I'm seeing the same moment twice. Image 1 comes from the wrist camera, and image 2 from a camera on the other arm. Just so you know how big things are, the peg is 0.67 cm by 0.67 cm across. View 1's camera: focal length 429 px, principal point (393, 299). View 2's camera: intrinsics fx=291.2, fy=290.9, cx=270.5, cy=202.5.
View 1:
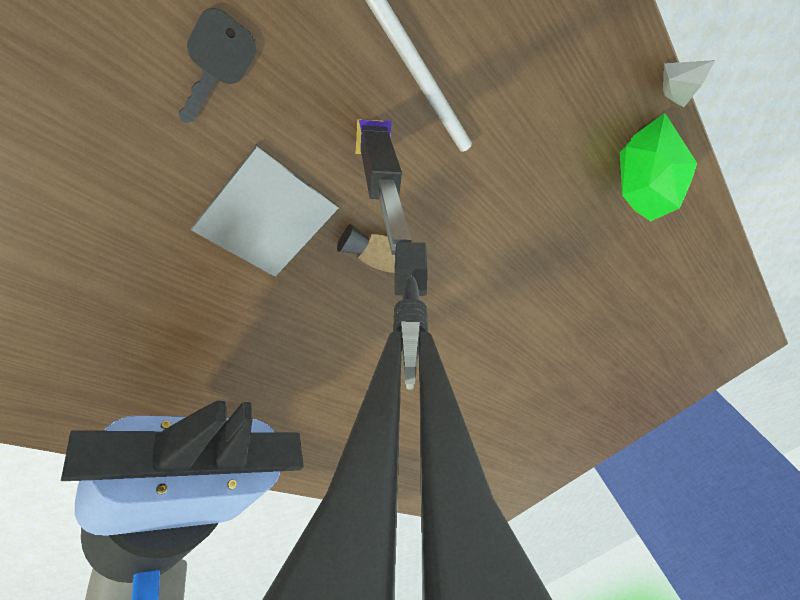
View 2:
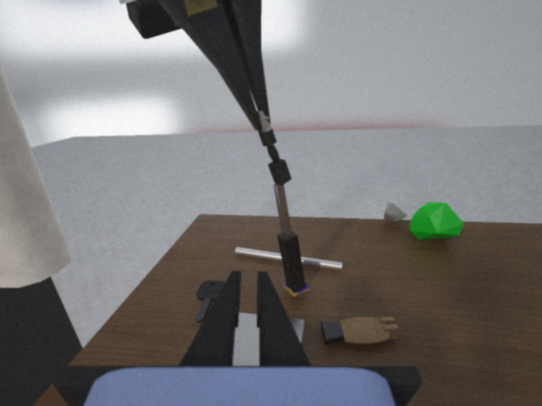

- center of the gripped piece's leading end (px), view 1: (411, 255)
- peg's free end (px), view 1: (401, 247)
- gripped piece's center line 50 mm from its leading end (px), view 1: (410, 351)
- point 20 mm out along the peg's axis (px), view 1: (410, 280)
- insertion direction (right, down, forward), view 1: [-0.13, -0.63, 0.76]
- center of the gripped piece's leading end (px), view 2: (283, 181)
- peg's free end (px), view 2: (278, 183)
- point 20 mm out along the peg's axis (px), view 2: (274, 160)
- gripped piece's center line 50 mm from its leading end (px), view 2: (262, 123)
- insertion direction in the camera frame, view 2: [0.17, 0.87, 0.46]
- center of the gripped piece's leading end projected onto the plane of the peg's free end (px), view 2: (283, 182)
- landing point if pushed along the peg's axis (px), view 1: (410, 253)
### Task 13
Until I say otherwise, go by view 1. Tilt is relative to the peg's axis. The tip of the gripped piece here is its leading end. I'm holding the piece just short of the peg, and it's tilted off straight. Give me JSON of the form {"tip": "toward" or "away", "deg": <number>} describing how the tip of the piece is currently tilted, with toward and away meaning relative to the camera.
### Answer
{"tip": "away", "deg": 4}
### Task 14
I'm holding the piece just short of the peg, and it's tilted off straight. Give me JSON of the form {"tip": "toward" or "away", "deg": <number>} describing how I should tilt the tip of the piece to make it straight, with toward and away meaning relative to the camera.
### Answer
{"tip": "toward", "deg": 4}
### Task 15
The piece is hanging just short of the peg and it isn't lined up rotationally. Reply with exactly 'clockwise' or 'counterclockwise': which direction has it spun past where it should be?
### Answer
counterclockwise
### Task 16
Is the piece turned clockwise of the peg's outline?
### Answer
No.
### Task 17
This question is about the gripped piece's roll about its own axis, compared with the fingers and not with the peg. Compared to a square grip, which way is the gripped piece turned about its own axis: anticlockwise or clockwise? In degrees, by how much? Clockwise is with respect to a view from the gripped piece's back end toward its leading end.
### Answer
0°
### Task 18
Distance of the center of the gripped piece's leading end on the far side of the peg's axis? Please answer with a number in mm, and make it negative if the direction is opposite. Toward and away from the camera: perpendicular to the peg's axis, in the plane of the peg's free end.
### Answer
+3.5
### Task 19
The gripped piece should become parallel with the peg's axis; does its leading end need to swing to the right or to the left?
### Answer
left
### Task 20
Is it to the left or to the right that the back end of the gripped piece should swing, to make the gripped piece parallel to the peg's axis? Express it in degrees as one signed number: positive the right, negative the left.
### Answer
+9
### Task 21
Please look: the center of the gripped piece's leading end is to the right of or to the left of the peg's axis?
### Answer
right
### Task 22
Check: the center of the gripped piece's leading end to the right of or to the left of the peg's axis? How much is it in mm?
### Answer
right, 2.6 mm
